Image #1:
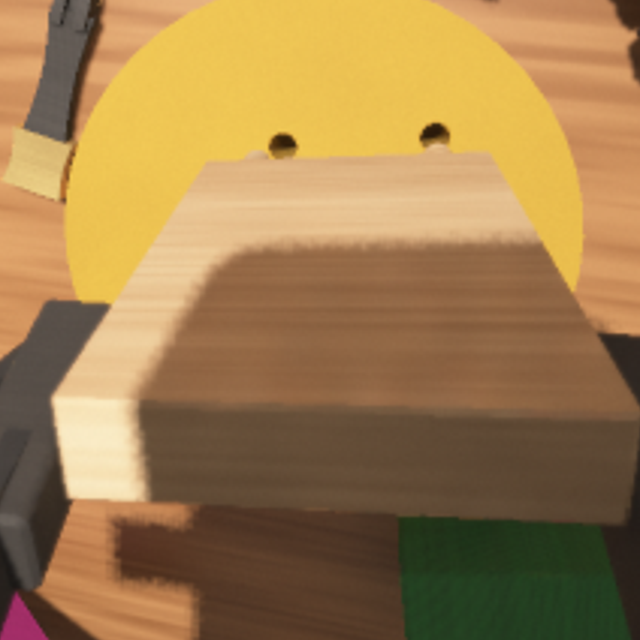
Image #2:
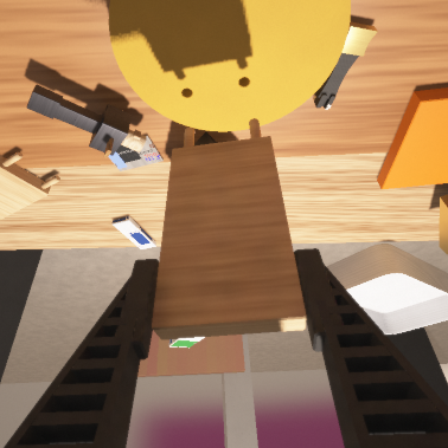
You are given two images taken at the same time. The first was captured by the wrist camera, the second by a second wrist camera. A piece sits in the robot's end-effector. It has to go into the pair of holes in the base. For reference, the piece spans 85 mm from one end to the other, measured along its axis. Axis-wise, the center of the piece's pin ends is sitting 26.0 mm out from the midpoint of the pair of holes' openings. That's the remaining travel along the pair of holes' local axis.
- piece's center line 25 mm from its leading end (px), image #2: [223, 166]
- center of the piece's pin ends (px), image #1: [345, 159]
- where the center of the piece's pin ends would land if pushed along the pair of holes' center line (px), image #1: [350, 133]
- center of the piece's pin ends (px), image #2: [221, 126]
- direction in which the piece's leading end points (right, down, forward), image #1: [0.18, -0.37, 0.91]
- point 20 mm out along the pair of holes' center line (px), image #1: [354, 162]
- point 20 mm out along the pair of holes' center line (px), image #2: [217, 114]
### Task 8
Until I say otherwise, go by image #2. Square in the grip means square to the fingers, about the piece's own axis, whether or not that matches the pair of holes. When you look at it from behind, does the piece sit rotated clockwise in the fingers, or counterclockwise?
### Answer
counterclockwise
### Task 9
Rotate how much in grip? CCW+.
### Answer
-4°
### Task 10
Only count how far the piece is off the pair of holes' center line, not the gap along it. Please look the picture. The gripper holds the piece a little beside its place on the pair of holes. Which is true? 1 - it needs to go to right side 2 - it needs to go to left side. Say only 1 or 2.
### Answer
2
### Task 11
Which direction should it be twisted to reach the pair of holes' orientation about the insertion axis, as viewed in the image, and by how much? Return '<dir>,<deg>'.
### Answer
counterclockwise,2
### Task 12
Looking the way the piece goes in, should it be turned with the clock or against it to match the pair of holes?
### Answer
Against it
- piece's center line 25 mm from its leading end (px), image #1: [342, 205]
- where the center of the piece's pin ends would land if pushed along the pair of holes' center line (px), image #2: [218, 90]
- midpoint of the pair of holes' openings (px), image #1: [357, 142]
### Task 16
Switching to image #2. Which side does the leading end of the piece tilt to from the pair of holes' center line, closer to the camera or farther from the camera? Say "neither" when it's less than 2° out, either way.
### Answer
farther
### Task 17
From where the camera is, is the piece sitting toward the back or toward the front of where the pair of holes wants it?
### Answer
back
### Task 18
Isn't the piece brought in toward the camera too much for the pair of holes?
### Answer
No
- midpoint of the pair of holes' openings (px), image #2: [215, 87]
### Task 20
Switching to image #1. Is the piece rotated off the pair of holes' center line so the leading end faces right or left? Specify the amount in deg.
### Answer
1° left
